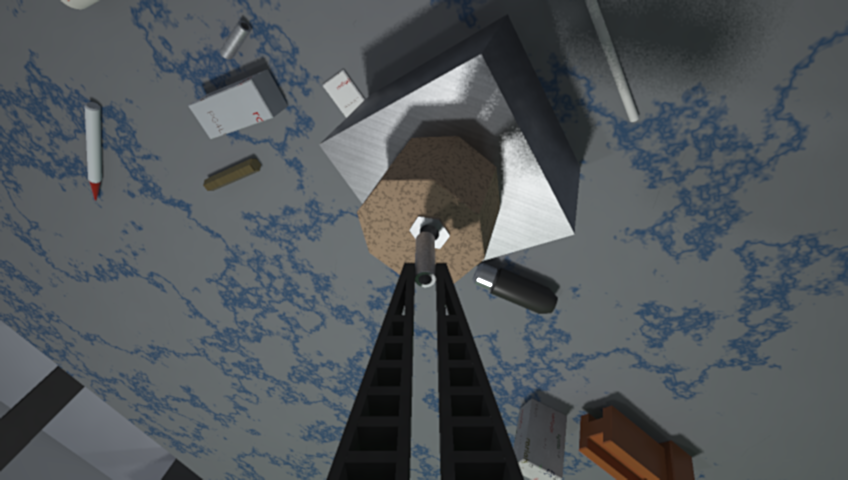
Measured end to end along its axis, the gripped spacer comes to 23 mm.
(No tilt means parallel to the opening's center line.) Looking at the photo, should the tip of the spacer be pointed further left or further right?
It should be pointed further right.
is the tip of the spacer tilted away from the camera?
yes
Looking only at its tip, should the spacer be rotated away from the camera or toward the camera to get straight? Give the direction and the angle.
Toward the camera, 9°
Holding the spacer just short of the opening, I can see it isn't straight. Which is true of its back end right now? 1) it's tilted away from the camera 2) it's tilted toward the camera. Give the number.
2
